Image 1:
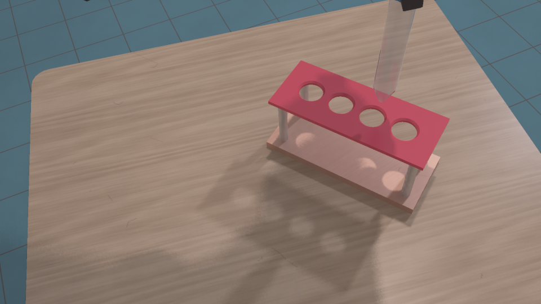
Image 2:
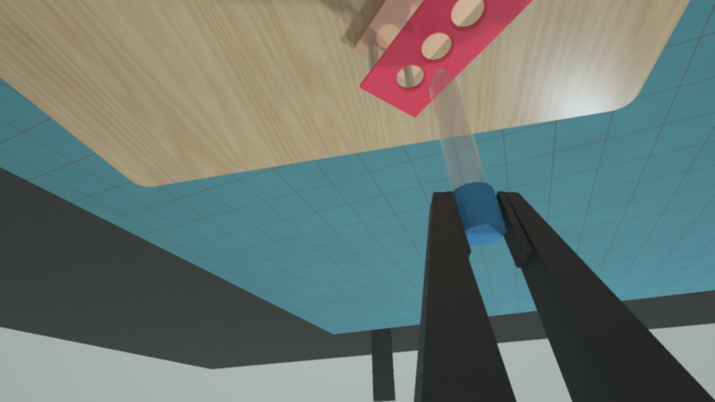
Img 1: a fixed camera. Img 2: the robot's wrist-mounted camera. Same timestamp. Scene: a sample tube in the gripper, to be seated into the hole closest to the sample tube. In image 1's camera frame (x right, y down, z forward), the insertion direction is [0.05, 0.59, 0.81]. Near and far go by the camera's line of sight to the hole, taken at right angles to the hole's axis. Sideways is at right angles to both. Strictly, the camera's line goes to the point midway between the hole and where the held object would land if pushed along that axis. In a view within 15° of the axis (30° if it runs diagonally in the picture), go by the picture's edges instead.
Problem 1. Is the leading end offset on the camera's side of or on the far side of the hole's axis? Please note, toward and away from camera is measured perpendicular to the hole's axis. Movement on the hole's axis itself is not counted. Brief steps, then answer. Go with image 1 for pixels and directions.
Image 1: leading end at (381, 100), hole at (372, 115)
Image 2: leading end at (439, 71), hole at (436, 48)
Let g be the gap along the axis, d the offset away from image 1's camera, and s the offset to the right in image 1
s ≈ 3.4 mm
In image 1 it looks 8.3 mm out along the axis: 0.65 g + 0.76 d - 0.01 s = 8.3
In image 2 it looks -1.4 mm across the axis (right is positive): 0.77 d - 0.63 s = -1.4
Solving: g = 11.7 mm, d = 1.0 mm
Answer: Far side

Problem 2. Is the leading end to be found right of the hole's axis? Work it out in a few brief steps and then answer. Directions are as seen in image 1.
Leading end at (381, 100), hole at (372, 115)
Gap along the axis ≈ 11.7 mm
Pushed straight in, it lands at (378, 115)
Its miss has a component of 6.5 px right
Scale that way ≈ 1.95 px/mm
Offset = 6.5 / 1.95 = 3.3 mm
Answer: Yes

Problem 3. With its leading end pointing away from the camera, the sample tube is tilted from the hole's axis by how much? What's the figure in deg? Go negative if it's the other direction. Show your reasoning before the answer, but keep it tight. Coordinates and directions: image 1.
If it were straight, the sample tube would be seen about 42° from end-on
It's seen about 44° from end-on
Its back end leans 44 - 42 = 2° away from the camera, so its leading end points towards the camera
Answer: -2

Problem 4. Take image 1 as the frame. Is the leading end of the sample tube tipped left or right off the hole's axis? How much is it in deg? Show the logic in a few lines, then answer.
Leading end at (381, 100)
50 mm back along its center line: (399, 21)
If it were straight, that would be at (396, 22)
The difference has a component of 2.6 px right
At about 2.38 px/mm, that's 2.6 / 2.38 = 1.1 mm
Its back end leans asin(1.1 / 50) = 1° that way, so its leading end points left
Answer: Left, 1°
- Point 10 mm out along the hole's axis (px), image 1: (374, 103)
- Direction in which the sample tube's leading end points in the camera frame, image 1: [0.02, 0.60, 0.80]
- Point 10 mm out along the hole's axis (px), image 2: (440, 61)
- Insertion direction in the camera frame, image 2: [-0.01, -0.82, 0.57]
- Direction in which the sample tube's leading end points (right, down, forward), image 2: [-0.03, -0.83, 0.55]
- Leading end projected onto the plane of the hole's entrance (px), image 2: (435, 56)
